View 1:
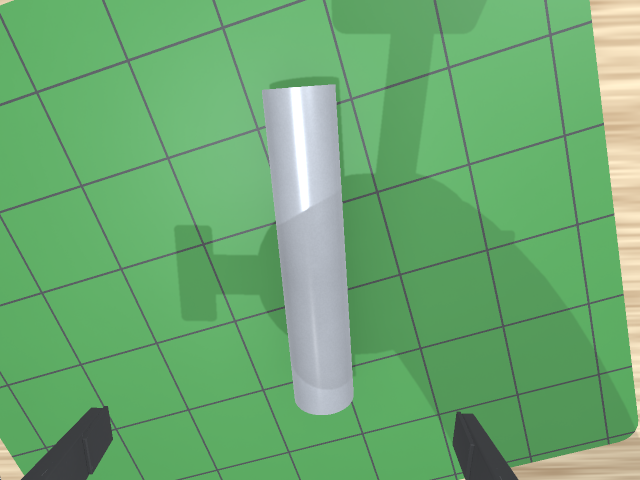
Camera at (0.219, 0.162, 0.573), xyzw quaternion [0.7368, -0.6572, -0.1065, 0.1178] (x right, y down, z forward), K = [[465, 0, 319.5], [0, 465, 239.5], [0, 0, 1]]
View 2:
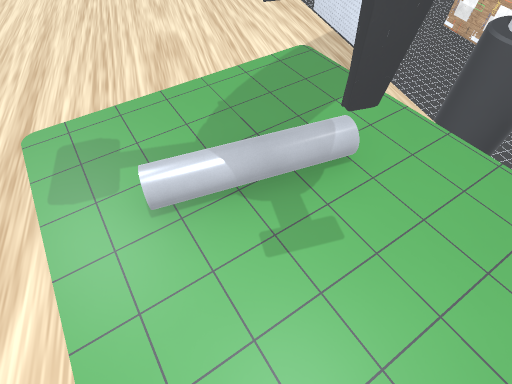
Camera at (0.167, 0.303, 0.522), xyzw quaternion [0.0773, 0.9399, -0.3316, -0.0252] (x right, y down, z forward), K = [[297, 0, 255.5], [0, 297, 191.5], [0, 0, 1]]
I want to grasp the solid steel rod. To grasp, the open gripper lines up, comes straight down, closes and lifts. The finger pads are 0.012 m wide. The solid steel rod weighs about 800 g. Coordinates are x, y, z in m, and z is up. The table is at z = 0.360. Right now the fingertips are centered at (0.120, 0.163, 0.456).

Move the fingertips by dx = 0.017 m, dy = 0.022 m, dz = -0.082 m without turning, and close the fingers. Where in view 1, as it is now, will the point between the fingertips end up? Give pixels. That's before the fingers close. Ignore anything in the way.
(253, 266)

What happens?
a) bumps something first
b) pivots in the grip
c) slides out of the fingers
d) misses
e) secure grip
e
